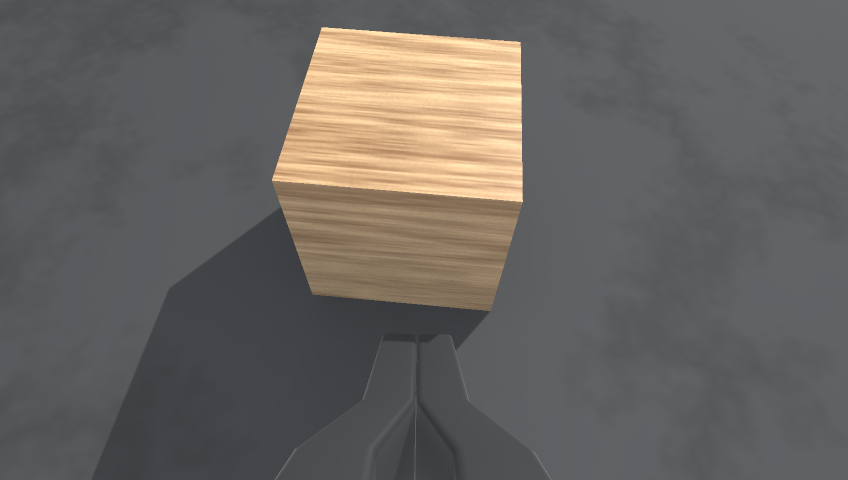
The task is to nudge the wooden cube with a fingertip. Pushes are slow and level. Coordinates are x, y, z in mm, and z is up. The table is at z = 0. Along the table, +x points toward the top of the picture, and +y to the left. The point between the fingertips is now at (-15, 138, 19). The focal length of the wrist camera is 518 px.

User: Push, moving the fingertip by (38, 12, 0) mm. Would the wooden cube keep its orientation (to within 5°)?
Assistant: No
